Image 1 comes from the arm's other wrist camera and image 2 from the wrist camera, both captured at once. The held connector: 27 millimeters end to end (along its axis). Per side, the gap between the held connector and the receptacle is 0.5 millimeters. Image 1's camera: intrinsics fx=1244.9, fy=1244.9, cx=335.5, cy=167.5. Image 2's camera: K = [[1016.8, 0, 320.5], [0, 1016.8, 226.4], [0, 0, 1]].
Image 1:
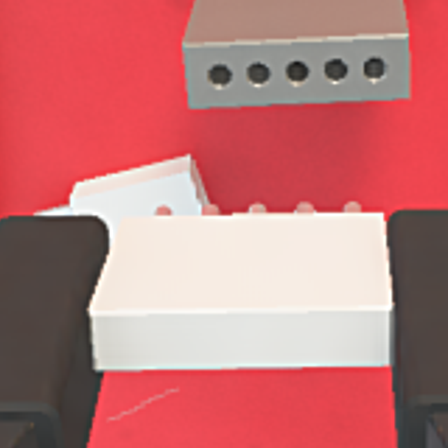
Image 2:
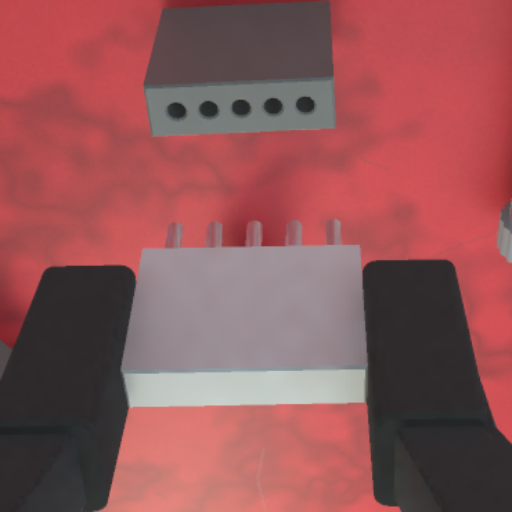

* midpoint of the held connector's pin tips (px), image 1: [257, 211]
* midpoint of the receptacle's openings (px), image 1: [297, 73]
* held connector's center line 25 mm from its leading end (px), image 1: [243, 327]
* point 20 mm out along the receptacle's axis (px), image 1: [293, 135]
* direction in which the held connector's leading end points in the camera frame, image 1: [-0.01, -0.38, 0.92]
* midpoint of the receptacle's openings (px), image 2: [240, 108]
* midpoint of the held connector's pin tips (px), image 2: [254, 226]
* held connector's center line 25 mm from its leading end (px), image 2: [246, 373]
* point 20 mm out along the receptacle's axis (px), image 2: [234, 180]
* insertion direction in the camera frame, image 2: [-0.02, -0.60, 0.80]
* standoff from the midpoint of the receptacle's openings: 34.3 mm
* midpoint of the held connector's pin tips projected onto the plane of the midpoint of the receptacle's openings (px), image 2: [262, 94]
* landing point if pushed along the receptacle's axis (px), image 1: [270, 90]
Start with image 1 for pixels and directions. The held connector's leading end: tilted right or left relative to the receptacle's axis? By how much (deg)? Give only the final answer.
0°
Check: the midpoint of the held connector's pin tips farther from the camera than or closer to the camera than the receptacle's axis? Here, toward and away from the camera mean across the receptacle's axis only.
farther
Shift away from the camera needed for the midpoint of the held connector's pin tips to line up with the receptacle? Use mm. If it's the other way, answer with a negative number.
-2.9
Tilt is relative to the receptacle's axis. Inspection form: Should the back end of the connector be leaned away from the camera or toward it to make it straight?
The back end should be leaned 3° away from the camera.
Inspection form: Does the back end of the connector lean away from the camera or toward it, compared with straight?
The back end leans 3° toward the camera.
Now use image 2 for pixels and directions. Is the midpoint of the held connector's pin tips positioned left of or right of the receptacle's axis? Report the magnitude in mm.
right, 3.3 mm
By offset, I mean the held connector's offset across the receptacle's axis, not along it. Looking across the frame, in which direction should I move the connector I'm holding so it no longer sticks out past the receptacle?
To the left.
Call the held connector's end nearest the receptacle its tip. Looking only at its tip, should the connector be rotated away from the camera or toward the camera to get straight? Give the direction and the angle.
Away from the camera, 3°
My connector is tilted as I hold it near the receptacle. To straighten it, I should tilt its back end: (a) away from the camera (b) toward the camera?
b
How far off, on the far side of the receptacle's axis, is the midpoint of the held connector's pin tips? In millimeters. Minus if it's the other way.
-2.9
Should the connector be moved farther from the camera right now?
Yes
